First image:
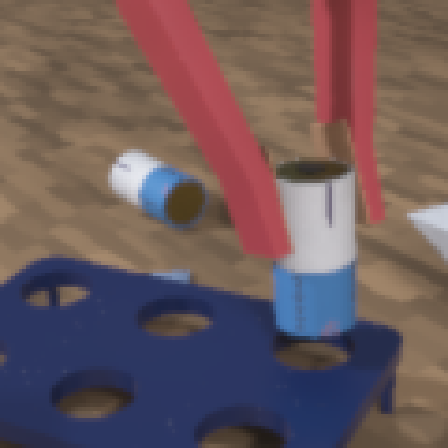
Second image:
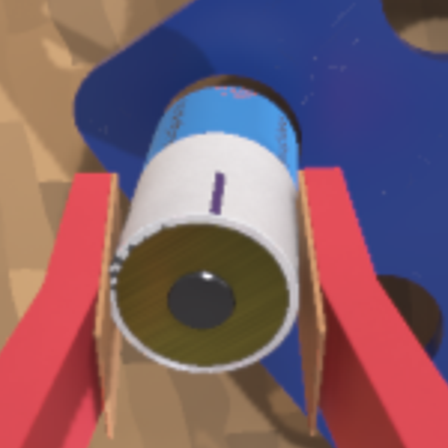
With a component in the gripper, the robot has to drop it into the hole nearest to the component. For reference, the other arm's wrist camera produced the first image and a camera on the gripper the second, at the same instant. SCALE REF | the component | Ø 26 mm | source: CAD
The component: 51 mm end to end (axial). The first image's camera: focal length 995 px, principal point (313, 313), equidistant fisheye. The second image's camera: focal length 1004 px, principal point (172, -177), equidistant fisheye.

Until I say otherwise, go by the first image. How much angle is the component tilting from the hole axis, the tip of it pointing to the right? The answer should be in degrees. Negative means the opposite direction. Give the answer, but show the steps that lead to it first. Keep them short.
Tip at (316, 319)
50 mm back along its center line: (310, 170)
If it were straight, that would be at (317, 173)
The difference has a component of 6.6 px to the left
At about 3.35 px/mm, that's 6.6 / 3.35 = 2.0 mm
Its rear end leans asin(2.0 / 50) = 2° that way, so its tip points to the right
So: 2
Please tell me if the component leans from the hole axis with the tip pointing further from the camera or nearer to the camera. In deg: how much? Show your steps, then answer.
If it were straight, the component would be seen about 60° from end-on
It's seen about 63° from end-on
Its rear end leans 63 - 60 = 3° further from the camera, so its tip points nearer to the camera
So: 3° nearer
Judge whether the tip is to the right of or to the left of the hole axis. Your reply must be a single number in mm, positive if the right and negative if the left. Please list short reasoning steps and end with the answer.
Tip at (316, 319), hole at (312, 346)
Gap along the axis ≈ 11.4 mm
Pushed straight in, it lands at (316, 349)
Its miss has a component of 4.0 px to the right
Scale that way ≈ 3.06 px/mm
Offset = 4.0 / 3.06 = 1.3 mm
So: 1.3
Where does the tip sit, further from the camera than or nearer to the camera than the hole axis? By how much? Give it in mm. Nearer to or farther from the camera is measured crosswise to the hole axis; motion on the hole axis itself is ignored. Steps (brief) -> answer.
The first image: tip at (316, 319), hole at (312, 346)
The second image: tip at (224, 152), hole at (229, 144)
Let g be the gap along the axis, d the offset away from the first image's camera, and s the offset to the right in the first image
s ≈ 1.3 mm
In the first image it looks 8.7 mm out along the axis: 0.85 g + 0.53 d = 8.7
In the second image it looks 1.7 mm out along the axis: 0.33 g + 0.87 d - 0.36 s = 1.7
Solving: g = 11.4 mm, d = -1.8 mm
So: 1.8 mm nearer
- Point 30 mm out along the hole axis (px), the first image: (312, 264)
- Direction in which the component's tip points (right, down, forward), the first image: [0.03, 0.90, 0.44]
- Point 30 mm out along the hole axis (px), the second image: (219, 202)
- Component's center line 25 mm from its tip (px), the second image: (215, 215)
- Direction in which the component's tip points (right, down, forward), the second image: [0.11, -0.08, 0.99]
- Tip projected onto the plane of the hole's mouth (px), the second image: (228, 133)
